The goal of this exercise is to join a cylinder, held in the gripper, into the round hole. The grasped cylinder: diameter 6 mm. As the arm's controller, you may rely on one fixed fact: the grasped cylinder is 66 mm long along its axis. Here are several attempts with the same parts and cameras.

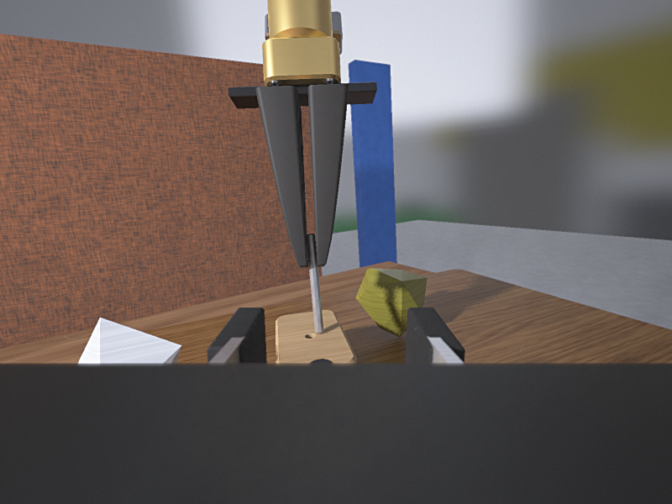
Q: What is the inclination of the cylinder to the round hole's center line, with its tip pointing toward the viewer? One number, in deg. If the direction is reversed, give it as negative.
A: 11

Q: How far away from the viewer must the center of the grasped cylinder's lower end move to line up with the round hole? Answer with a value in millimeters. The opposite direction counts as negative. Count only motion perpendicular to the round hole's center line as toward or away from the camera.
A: -2.4

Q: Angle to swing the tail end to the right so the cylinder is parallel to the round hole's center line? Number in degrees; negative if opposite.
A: 0

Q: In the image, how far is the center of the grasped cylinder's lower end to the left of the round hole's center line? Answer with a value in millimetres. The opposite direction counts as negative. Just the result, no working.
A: -6.2

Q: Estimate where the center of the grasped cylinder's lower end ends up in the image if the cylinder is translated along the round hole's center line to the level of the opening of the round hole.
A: [319, 333]

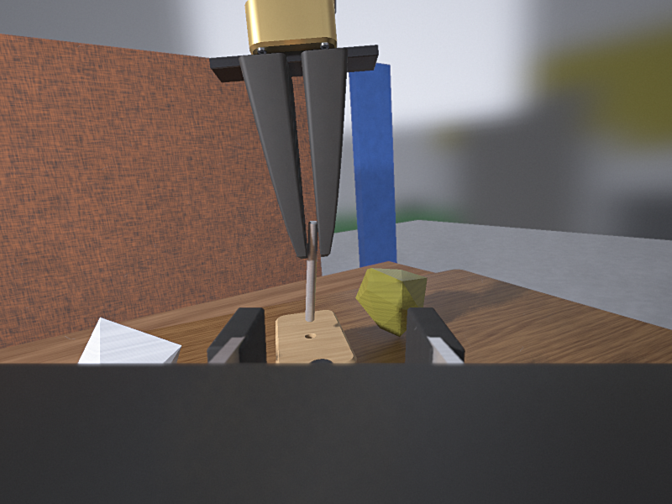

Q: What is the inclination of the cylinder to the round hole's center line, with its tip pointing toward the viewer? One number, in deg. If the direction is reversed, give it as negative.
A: -7

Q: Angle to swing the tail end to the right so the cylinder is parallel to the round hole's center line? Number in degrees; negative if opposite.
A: -6

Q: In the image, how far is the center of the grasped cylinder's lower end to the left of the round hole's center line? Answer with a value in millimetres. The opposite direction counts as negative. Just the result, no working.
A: -0.5

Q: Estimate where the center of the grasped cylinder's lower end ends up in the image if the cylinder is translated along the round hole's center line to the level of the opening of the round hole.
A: [311, 335]

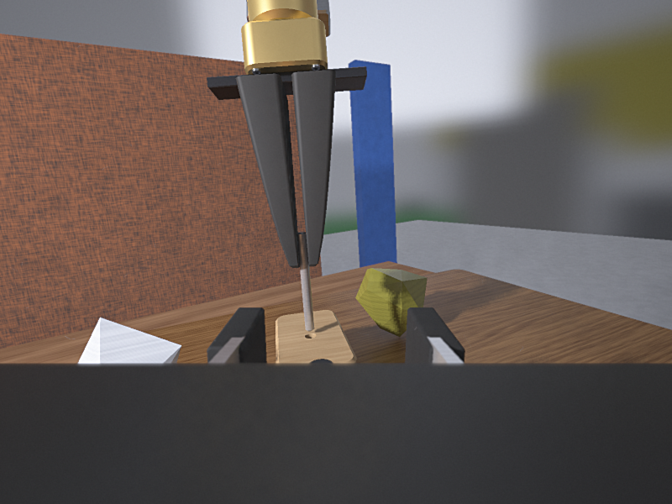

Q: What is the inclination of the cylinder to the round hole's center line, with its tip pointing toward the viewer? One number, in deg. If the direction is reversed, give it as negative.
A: -2

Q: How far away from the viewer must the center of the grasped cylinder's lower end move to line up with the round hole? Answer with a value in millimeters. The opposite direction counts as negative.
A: -2.8

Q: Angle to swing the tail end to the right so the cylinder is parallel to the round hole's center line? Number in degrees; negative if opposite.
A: 0

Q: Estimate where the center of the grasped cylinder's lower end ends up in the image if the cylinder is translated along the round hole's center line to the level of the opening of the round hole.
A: [310, 334]

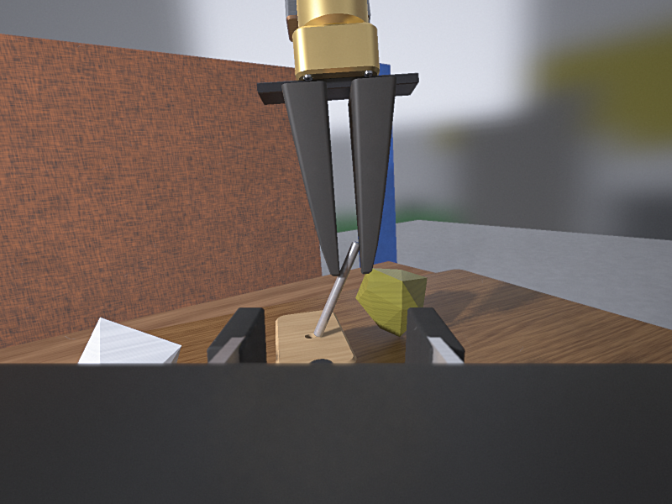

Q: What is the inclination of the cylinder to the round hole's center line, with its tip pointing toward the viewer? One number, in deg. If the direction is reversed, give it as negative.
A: 0

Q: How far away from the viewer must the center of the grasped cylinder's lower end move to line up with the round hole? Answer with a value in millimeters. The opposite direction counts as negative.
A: 2.9

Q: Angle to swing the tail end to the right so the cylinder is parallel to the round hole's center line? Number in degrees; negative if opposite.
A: -27

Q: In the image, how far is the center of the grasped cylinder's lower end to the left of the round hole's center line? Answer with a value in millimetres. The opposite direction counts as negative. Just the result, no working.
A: -4.5

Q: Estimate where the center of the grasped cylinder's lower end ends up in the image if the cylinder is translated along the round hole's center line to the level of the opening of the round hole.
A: [317, 337]

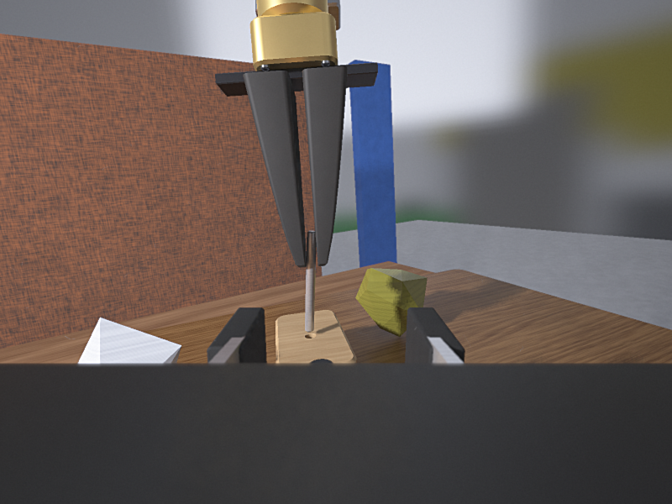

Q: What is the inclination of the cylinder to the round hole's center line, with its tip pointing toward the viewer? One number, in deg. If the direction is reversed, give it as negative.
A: -1

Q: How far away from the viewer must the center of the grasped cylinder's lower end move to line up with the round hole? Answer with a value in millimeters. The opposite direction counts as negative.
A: -0.1

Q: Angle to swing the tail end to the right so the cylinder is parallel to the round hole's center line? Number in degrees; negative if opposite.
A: -6

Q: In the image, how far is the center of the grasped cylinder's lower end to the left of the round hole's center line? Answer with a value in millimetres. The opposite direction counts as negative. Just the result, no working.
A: 0.5

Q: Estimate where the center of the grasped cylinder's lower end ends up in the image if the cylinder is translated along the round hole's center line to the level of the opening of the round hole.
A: [309, 335]

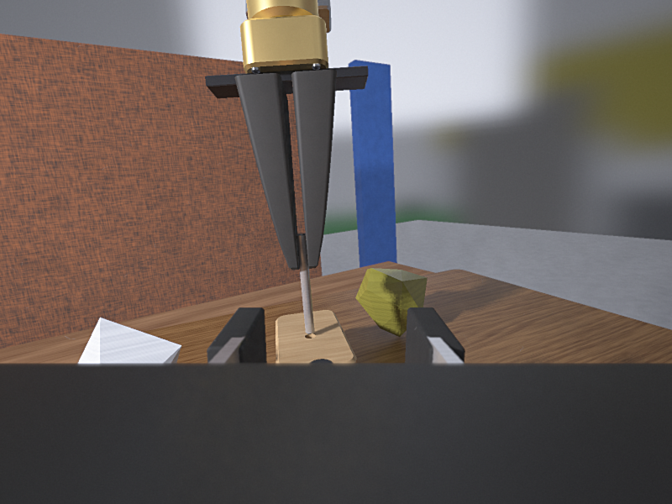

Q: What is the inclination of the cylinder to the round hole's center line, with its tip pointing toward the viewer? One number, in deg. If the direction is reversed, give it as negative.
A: 0

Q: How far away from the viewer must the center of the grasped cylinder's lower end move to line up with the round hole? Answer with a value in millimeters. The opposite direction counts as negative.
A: 0.0

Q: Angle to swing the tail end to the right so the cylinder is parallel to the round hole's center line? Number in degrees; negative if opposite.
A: 0

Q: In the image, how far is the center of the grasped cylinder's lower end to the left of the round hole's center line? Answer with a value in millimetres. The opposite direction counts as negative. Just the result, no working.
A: 0.0

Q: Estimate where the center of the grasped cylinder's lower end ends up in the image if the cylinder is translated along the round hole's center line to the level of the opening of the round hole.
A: [310, 335]

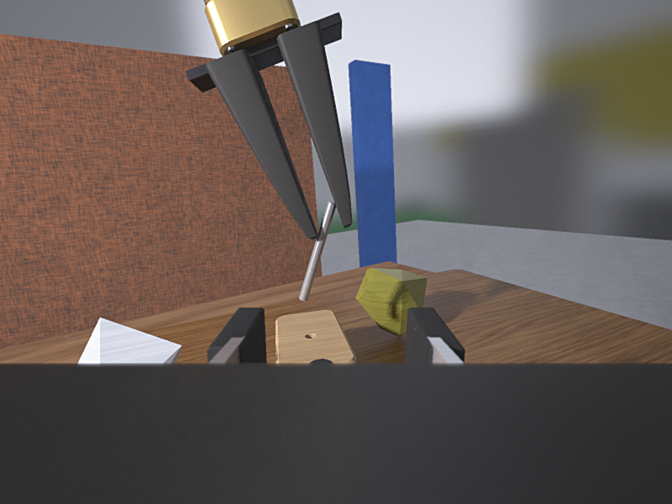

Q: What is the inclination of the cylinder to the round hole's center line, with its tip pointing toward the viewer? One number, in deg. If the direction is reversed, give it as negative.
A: 1

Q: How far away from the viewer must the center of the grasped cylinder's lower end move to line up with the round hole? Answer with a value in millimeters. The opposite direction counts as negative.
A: -3.0

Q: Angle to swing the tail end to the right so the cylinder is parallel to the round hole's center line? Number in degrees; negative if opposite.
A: -21

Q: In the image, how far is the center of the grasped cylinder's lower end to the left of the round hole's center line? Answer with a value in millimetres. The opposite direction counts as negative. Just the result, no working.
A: 2.8

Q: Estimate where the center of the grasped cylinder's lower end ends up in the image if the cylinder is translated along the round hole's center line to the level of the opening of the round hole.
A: [306, 334]

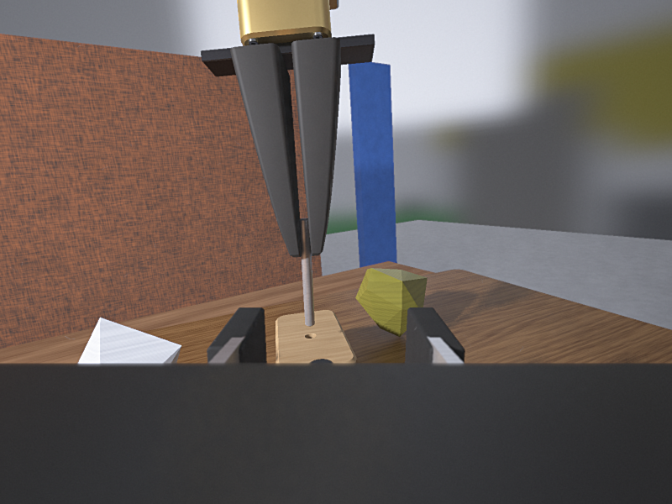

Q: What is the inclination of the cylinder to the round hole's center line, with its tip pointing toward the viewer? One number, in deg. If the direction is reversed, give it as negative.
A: -1

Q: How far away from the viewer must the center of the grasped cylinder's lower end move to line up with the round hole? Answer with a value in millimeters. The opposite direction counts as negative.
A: 11.9

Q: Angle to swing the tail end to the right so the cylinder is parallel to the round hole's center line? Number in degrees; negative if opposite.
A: -2

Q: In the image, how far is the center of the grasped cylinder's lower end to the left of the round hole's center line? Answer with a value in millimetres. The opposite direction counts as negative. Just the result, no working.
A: -0.4

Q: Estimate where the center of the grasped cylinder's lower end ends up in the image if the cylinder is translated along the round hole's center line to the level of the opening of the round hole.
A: [311, 344]
